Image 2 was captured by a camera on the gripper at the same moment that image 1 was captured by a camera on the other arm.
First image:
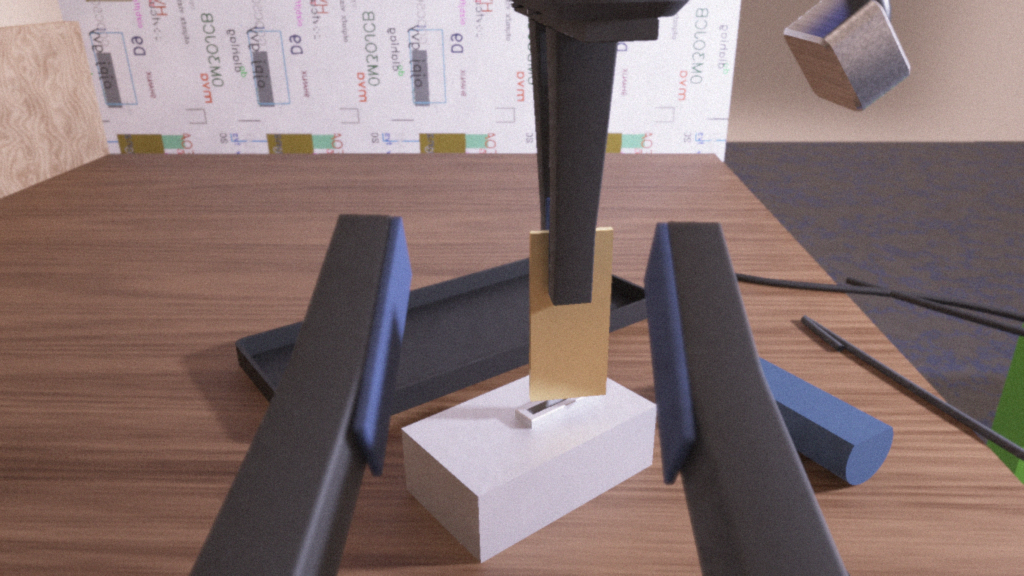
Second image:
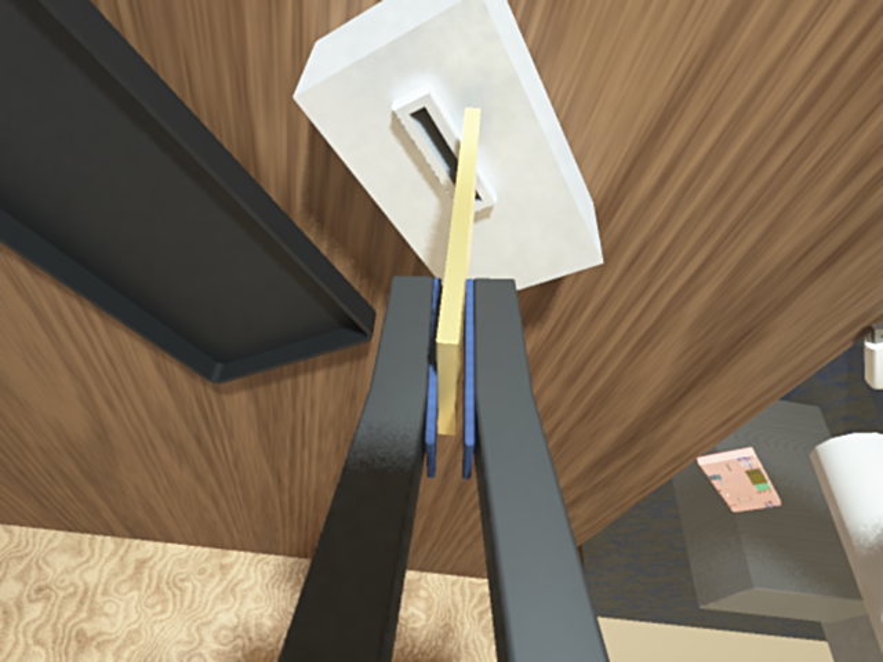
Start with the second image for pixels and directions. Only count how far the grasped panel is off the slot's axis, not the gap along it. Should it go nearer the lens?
No

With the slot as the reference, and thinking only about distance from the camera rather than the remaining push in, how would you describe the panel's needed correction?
Further from the camera

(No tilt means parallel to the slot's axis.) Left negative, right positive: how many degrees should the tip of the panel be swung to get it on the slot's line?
-2°

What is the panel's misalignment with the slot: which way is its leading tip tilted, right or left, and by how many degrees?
Right, 2 degrees

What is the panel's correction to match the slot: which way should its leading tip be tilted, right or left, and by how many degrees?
Left, 2 degrees

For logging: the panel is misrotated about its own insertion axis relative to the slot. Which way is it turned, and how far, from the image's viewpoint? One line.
clockwise 29 degrees

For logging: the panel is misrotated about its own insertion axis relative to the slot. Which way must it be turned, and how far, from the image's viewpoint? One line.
counterclockwise 29 degrees

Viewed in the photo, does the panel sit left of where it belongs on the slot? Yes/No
No
